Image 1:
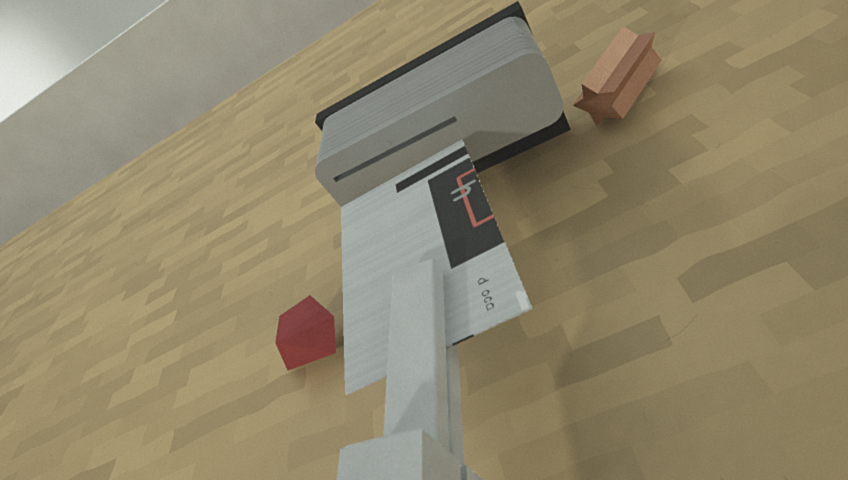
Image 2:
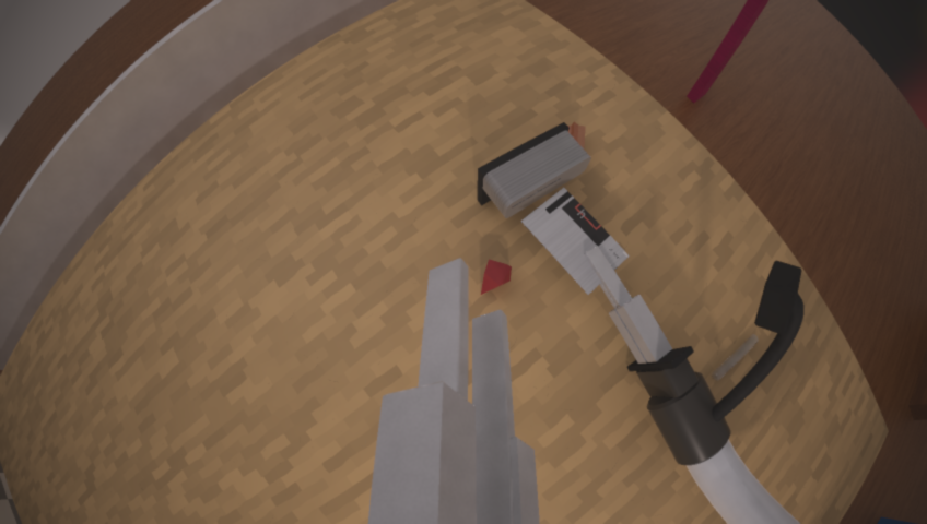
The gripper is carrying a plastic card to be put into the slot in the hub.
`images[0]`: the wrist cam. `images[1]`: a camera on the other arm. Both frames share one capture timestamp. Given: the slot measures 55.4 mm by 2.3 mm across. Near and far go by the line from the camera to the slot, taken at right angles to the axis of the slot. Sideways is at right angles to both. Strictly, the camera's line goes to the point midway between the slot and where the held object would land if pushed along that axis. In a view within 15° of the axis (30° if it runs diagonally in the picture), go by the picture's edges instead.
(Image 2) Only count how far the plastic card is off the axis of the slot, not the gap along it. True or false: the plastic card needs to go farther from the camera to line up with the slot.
False
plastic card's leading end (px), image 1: (400, 174)
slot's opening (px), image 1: (392, 150)
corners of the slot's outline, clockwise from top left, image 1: (332, 178), (454, 116), (457, 120), (336, 182)
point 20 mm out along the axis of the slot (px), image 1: (393, 180)
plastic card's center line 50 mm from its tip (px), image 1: (416, 260)
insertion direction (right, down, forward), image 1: [-0.05, -0.67, 0.74]
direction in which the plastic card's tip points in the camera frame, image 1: [-0.14, -0.62, 0.77]
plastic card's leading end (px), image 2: (543, 203)
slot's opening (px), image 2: (536, 192)
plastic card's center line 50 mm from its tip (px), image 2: (581, 244)
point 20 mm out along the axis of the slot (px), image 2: (550, 209)
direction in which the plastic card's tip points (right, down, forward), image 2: [-0.64, -0.74, 0.23]
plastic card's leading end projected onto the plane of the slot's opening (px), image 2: (536, 195)
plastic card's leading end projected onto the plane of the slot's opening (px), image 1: (399, 159)
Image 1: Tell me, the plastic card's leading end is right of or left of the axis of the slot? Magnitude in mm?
right, 2.7 mm
